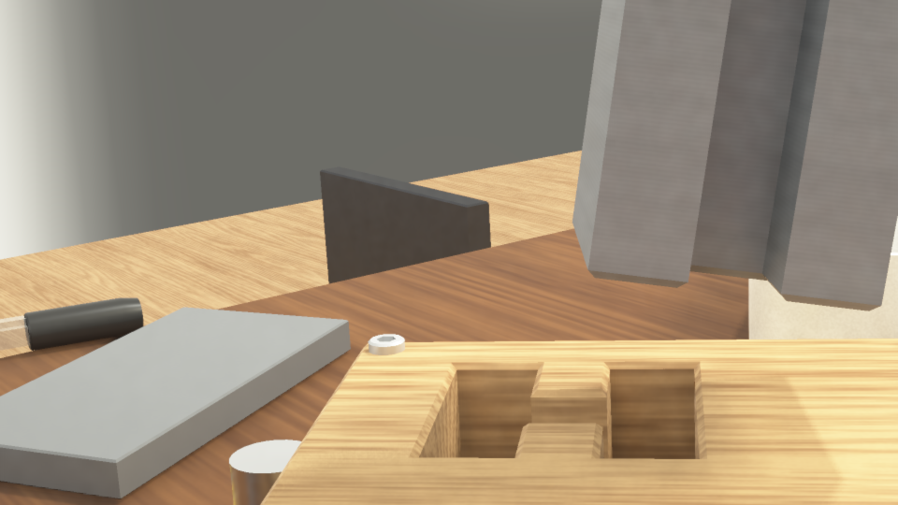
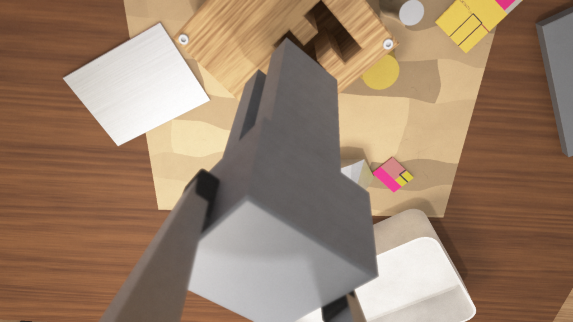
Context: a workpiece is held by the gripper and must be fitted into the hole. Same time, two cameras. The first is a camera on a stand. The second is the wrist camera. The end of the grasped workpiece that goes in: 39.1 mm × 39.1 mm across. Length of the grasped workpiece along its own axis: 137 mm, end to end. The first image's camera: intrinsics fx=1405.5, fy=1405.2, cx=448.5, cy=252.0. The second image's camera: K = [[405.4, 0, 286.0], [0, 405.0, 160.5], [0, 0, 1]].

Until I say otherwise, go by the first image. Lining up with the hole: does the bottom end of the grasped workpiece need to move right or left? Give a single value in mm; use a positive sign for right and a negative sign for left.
-22.1
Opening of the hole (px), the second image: [317, 47]
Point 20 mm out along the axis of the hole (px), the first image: [560, 279]
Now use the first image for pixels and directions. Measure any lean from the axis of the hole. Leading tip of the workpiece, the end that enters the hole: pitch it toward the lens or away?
Away
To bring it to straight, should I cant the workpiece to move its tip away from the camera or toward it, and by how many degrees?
Tip away from the camera, 4°
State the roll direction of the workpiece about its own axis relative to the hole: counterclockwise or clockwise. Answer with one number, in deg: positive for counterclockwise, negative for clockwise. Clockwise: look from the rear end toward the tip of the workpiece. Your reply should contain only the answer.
6
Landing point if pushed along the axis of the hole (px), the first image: [712, 407]
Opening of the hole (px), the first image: [565, 405]
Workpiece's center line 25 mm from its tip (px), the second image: [287, 103]
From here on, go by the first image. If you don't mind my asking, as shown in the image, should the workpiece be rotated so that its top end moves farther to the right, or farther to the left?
Its top end should move 9° farther to the left.
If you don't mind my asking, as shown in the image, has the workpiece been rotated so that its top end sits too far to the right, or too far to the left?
Its top end sits 9° too far to the right.
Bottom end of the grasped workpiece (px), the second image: [290, 80]
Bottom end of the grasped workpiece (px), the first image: [711, 267]
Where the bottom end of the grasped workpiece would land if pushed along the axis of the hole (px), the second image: [290, 69]
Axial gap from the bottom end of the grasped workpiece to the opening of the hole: 21.8 mm
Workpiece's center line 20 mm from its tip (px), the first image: [732, 132]
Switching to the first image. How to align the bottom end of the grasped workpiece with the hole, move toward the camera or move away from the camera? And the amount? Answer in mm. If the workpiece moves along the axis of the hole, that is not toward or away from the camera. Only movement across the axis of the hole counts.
1.5 mm away
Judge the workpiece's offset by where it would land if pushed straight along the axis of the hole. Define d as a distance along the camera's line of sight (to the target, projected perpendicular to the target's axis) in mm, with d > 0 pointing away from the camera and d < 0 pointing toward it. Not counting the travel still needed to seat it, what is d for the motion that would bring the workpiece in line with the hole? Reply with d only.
1.5
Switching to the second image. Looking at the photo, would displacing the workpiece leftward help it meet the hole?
No
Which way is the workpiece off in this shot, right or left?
It's off to the left.
